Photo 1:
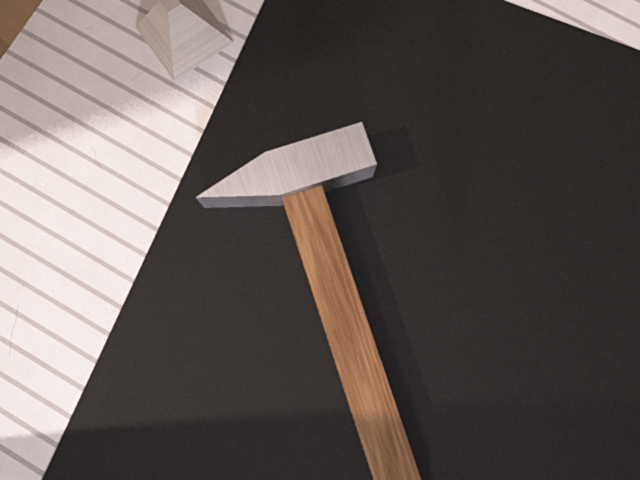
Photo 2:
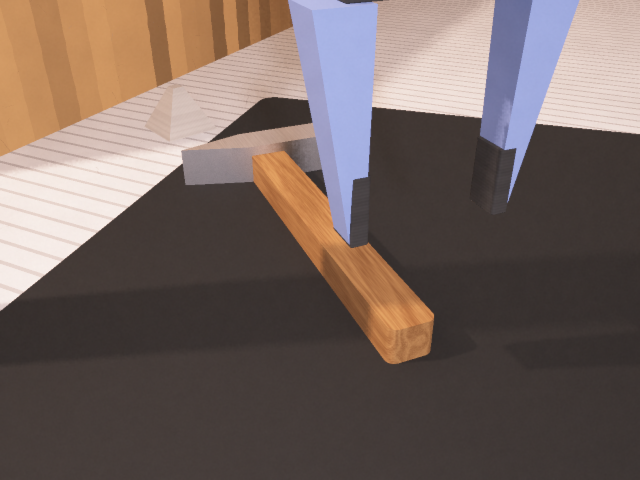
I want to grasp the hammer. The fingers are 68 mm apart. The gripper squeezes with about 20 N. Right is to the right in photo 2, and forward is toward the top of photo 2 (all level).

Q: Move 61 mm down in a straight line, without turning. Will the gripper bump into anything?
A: No.
